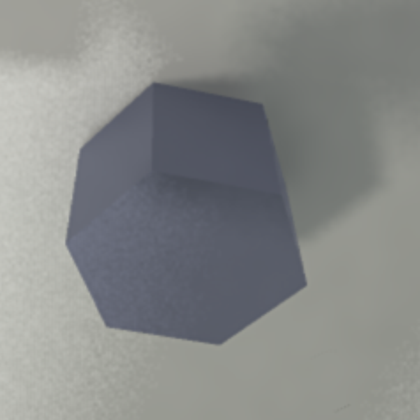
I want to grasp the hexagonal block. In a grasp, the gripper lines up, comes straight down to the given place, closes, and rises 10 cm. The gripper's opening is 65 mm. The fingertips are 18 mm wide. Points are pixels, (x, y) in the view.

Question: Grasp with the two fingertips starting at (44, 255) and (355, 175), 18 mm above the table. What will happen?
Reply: It's held firmly, and lifts cleanly.
